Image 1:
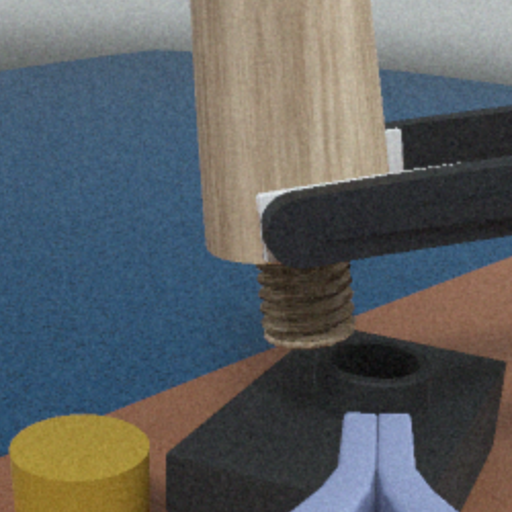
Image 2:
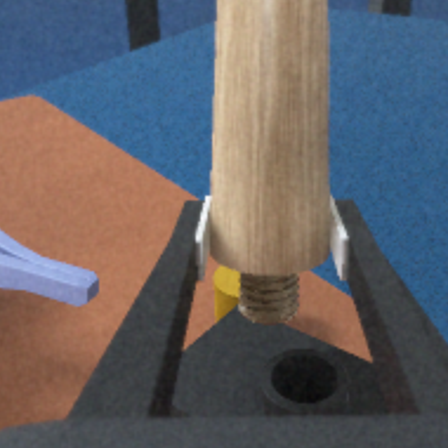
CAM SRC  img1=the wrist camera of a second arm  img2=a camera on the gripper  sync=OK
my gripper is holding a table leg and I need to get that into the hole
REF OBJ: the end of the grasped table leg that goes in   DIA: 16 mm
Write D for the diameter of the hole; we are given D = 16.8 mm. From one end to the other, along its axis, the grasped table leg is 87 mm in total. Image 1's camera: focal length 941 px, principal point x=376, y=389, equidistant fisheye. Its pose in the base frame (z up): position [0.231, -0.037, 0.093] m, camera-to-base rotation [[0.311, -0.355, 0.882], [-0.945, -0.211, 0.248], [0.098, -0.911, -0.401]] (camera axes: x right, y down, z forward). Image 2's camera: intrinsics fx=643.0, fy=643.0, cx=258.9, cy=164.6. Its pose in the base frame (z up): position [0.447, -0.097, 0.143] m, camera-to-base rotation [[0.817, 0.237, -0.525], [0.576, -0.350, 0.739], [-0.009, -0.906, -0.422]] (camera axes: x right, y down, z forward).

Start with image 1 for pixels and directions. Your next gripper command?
Swing the table leg's tail end 9° right, pivoting on its tip. Shift the table leg 11.9 mm right and 12.7 mm farther from the camera. Then guide it straight in.
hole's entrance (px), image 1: x=374, y=360
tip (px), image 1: x=309, y=332
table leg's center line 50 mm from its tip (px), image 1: x=282, y=31
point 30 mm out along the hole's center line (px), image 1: x=391, y=201
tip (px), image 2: x=268, y=309
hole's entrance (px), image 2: x=304, y=377
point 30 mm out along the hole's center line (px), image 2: x=307, y=276
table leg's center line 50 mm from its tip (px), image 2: x=271, y=122
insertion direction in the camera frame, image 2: [0.01, 0.91, 0.42]
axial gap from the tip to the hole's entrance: 9.1 mm
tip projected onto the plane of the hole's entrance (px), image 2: x=268, y=337
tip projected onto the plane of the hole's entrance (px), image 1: x=305, y=381

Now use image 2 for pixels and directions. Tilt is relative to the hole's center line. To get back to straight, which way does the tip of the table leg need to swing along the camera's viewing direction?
Away from the camera

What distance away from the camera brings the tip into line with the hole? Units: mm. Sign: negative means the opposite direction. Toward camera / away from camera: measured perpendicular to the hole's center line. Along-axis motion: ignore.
-14.6

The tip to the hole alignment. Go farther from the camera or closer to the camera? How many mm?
closer, 14.6 mm

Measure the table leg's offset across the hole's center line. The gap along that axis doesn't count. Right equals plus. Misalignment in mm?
-9.3 mm
